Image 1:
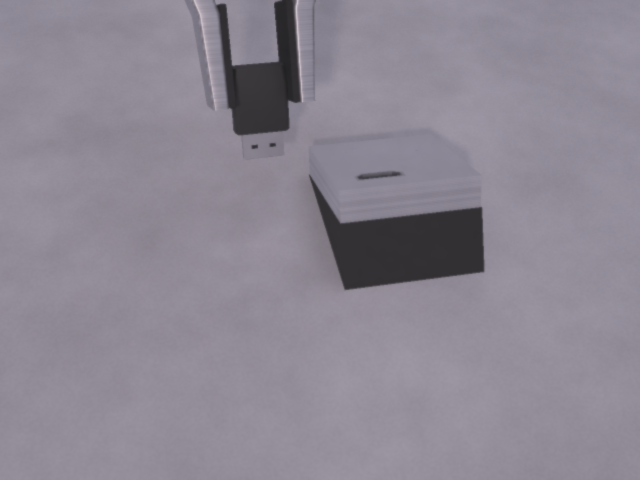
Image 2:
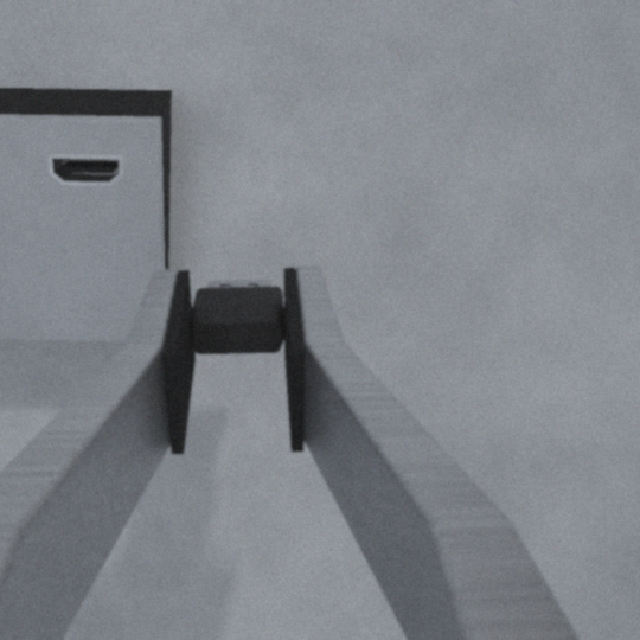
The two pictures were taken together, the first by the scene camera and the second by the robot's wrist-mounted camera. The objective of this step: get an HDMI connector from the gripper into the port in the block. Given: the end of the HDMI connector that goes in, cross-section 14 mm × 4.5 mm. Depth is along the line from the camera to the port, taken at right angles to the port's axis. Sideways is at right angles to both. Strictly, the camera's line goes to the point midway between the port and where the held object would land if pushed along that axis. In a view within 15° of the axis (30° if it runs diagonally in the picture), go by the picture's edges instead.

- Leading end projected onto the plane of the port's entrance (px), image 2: (240, 285)
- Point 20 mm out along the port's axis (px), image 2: (65, 187)
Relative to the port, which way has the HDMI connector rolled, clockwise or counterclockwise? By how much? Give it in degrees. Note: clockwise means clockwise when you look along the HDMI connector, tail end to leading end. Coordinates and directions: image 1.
2° counterclockwise
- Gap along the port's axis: 2.4 mm
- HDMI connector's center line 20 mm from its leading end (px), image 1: (259, 98)
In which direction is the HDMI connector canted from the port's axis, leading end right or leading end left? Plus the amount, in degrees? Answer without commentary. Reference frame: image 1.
0°
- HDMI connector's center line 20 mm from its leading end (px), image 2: (238, 318)
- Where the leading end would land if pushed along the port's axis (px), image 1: (263, 162)
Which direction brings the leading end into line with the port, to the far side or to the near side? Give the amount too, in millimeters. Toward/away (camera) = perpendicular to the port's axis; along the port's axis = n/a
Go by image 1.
19.3 mm to the near side
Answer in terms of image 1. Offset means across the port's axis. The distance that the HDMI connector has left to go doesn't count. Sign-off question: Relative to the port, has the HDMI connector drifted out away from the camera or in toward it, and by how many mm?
Out away from the camera, 19.3 mm
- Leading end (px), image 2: (240, 289)
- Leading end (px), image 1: (263, 156)
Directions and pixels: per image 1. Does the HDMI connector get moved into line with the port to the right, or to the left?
right
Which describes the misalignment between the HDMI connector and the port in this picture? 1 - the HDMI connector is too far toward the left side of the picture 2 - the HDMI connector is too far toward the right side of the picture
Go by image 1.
1
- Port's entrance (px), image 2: (86, 170)
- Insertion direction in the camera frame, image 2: [0.00, -0.35, 0.94]
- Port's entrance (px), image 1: (379, 175)
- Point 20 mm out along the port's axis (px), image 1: (378, 114)
